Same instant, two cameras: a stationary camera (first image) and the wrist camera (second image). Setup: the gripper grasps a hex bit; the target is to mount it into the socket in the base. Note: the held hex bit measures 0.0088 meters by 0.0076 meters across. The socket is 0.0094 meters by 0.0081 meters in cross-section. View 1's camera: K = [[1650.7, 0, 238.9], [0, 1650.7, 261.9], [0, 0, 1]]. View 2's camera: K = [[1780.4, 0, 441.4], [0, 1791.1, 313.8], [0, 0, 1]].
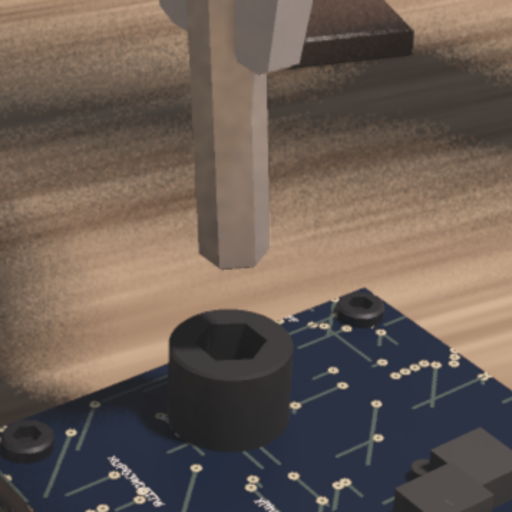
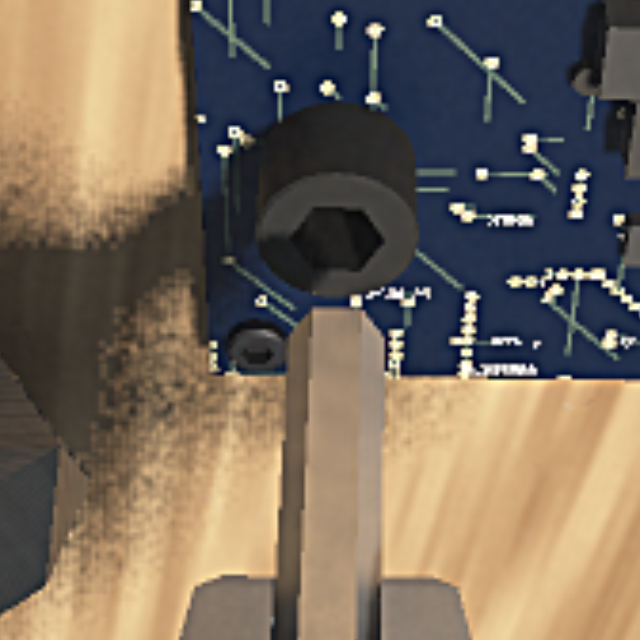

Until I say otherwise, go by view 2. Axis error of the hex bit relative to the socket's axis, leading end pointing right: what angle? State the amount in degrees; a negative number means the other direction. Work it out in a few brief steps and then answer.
Leading end at (336, 332)
30 mm back along its center line: (328, 608)
If it were straight, that would be at (332, 595)
The difference has a component of 4.4 px left
At about 12.49 px/mm, that's 4.4 / 12.49 = 0.4 mm
Its tail end leans asin(0.4 / 30) = 1° that way, so its leading end points right
Answer: 1

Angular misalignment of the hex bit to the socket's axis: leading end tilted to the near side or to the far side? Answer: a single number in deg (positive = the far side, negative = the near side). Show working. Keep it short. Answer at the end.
Leading end at (336, 332)
30 mm back along its center line: (328, 608)
If it were straight, that would be at (332, 595)
The difference has a component of 14.4 px to the far side
At about 7.74 px/mm, that's 14.4 / 7.74 = 1.9 mm
Its tail end leans asin(1.9 / 30) = 4° that way, so its leading end points to the near side
Answer: -4

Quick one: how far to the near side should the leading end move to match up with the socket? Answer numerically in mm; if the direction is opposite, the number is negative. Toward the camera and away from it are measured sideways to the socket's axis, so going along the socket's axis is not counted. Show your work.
View 2: leading end at (336, 332), socket at (337, 239)
View 1: leading end at (234, 254), socket at (230, 341)
Let g be the gap along the axis, d the offset away from view 2's camera, and s the offset to the right in view 2
s ≈ 0.1 mm
In view 2 it looks 8.5 mm out along the axis: 0.66 g + 0.75 d = 8.5
In view 1 it looks 10.7 mm out along the axis: 0.82 g - 0.34 d - 0.45 s = 10.7
Solving: g = 13.0 mm, d = -0.1 mm
Answer: -0.1
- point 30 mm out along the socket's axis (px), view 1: (237, 130)
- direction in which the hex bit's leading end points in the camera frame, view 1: [0.03, 0.84, 0.55]
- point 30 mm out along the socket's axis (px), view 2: (333, 472)
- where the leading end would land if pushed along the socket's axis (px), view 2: (338, 239)
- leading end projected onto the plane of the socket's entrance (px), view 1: (231, 341)
